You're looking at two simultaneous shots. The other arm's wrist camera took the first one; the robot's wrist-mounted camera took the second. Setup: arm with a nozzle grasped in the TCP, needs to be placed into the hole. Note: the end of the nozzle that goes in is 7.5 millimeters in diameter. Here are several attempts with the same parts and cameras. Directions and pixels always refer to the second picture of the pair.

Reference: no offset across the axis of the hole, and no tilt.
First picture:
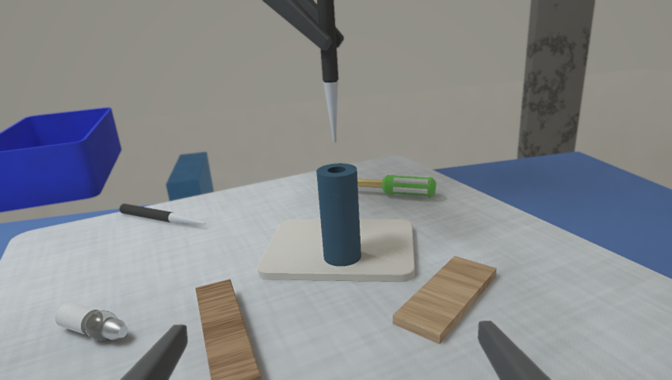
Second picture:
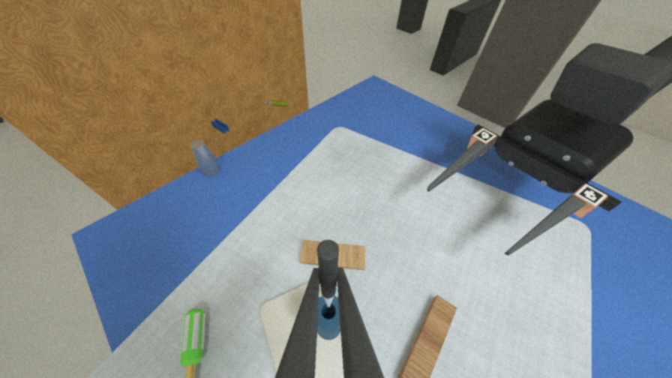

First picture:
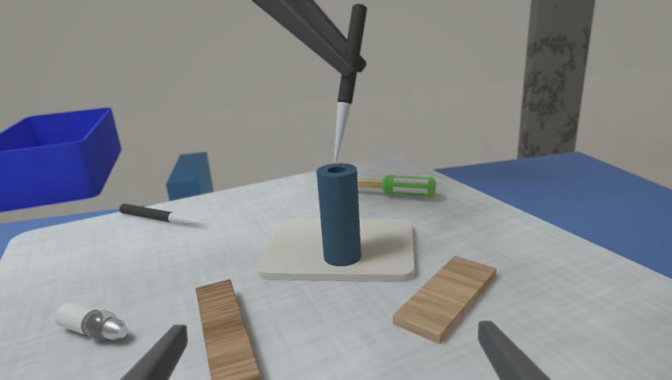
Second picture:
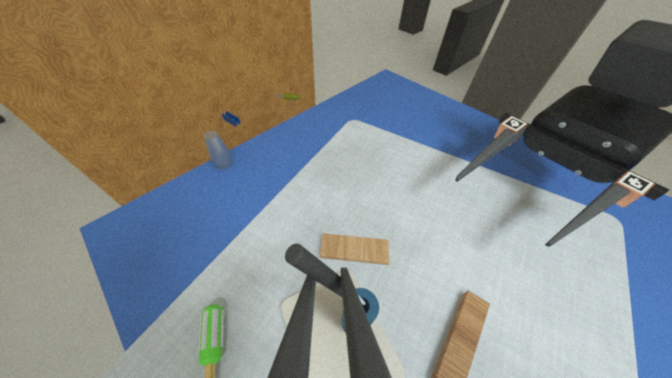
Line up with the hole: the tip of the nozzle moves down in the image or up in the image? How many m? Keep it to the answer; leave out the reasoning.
0.000 m

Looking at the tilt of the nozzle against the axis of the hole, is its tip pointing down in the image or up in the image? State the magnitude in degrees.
1° up
